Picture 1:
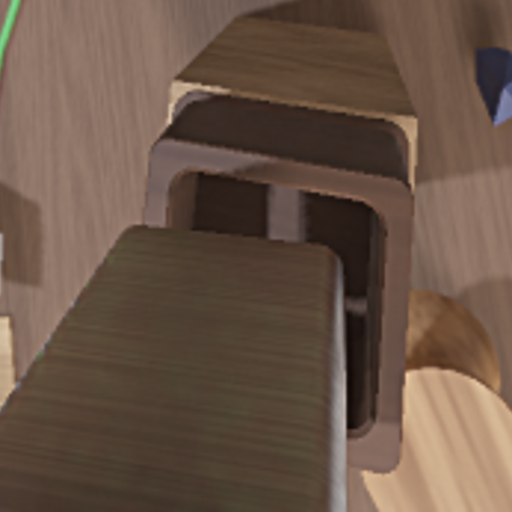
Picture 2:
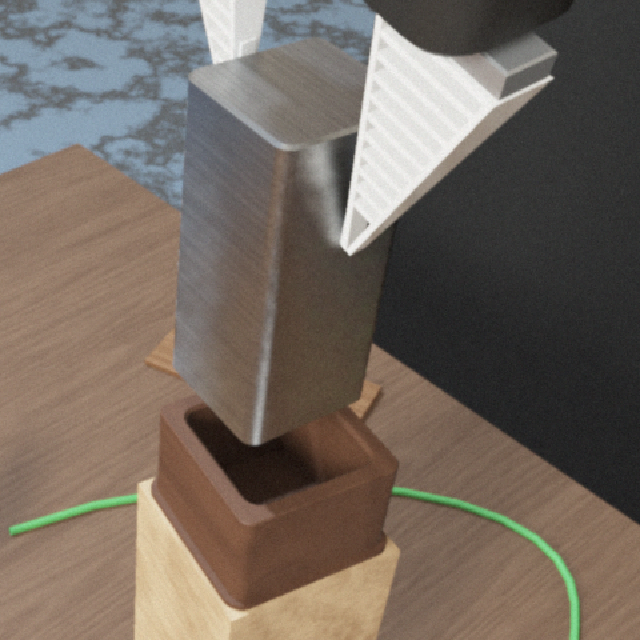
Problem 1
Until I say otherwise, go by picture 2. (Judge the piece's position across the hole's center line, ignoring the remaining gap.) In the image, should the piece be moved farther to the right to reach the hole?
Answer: Yes
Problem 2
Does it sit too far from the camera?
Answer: Yes.
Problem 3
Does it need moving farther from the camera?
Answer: No.
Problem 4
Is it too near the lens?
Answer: No
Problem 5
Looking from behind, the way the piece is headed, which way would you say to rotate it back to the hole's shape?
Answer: Clockwise.
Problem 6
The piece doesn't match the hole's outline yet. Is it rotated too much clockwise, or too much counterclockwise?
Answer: It's rotated too much counterclockwise.
